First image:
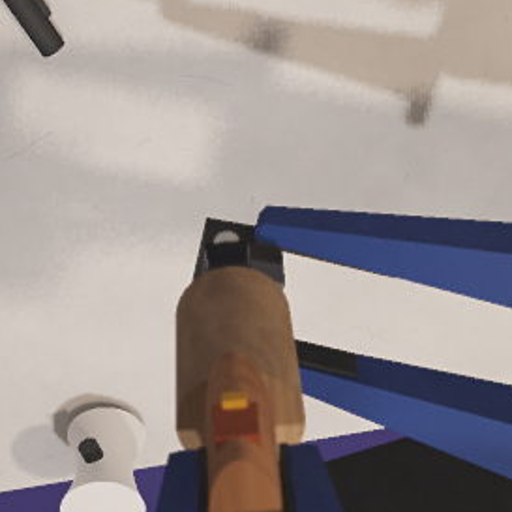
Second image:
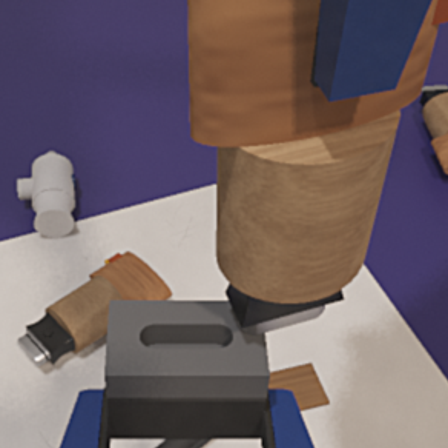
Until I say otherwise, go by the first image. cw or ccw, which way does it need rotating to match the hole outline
cw
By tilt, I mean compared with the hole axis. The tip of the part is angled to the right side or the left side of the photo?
It is angled to the left side.
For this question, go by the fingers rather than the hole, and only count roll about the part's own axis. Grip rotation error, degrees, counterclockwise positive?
+3°
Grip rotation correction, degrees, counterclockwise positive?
-3°
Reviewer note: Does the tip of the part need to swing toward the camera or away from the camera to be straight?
The tip needs to swing 2° away from the camera.
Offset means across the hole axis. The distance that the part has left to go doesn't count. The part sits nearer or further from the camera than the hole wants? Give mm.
Nearer, 20 mm.
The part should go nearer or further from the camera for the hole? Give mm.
Further, 20 mm.
